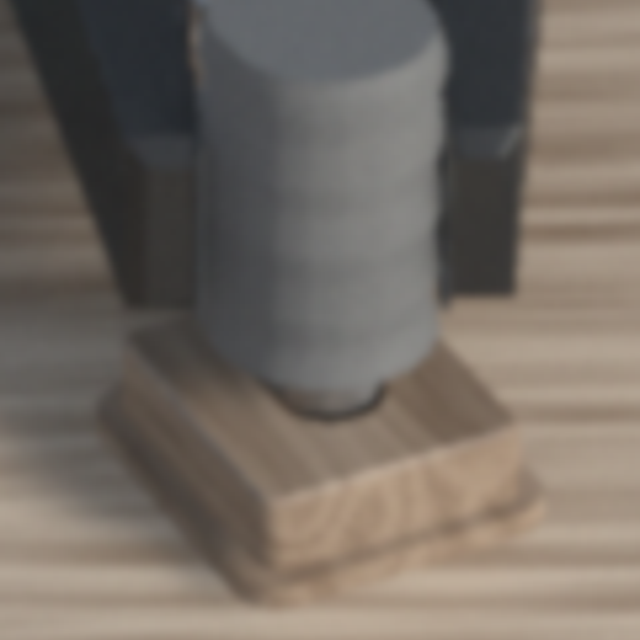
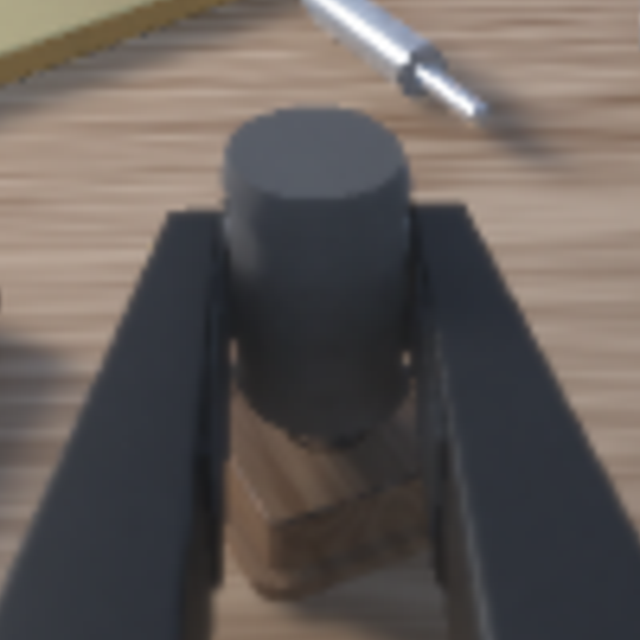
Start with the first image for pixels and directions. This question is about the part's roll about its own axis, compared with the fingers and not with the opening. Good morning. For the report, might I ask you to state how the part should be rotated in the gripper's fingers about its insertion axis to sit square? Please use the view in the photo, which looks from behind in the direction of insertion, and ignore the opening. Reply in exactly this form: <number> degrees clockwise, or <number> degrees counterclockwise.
24 degrees clockwise
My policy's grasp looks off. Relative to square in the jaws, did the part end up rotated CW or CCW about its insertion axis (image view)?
CCW
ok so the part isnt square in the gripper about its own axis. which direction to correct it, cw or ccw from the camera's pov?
cw
